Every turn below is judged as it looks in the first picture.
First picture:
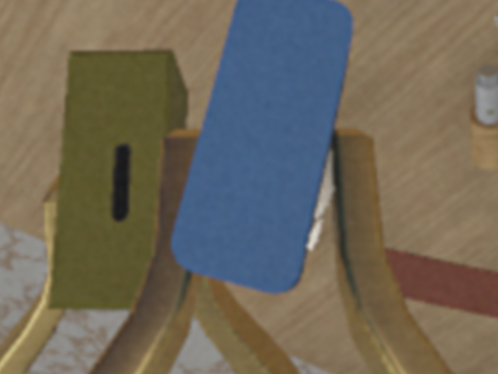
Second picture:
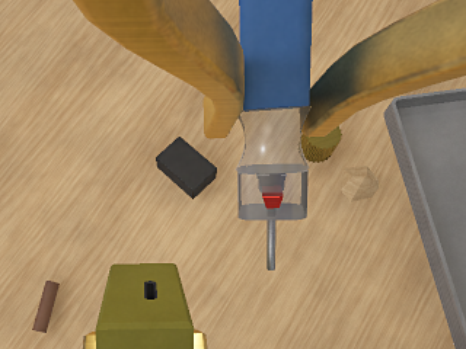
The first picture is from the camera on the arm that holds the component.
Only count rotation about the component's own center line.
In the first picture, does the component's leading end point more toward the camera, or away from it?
away
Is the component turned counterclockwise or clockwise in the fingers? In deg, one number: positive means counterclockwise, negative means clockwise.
-15
